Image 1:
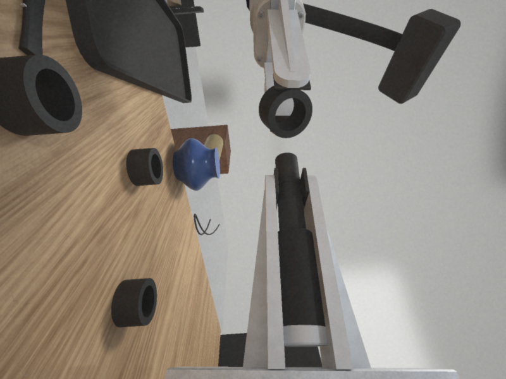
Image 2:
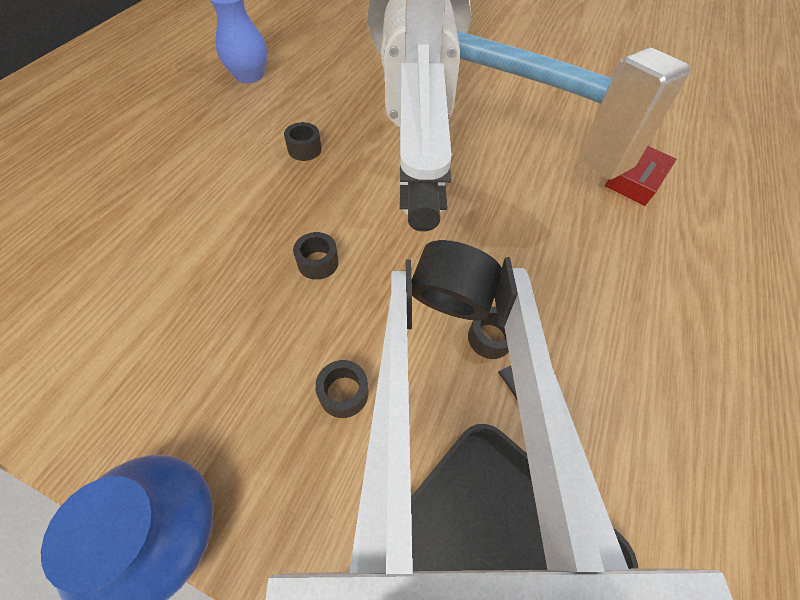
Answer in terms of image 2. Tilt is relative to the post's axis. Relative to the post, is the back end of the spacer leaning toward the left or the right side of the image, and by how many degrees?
Toward the left side, 23 degrees
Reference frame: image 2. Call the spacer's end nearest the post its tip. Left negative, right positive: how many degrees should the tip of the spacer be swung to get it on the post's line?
-23°
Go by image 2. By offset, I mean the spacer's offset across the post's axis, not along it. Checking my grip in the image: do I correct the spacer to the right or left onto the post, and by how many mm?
Left, 14 mm
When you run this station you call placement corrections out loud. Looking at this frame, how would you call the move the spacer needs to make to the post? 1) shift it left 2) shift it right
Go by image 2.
1
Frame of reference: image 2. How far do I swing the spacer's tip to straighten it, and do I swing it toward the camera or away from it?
16°, away from the camera
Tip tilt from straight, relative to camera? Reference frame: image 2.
16° toward the camera.
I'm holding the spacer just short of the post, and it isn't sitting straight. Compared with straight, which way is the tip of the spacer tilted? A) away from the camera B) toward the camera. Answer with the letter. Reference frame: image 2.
B
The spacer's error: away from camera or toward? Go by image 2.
Toward the camera.
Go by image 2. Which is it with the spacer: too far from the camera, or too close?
Too close to the camera, 1 mm.
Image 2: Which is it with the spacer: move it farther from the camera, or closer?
Move it farther from the camera, 1 mm.
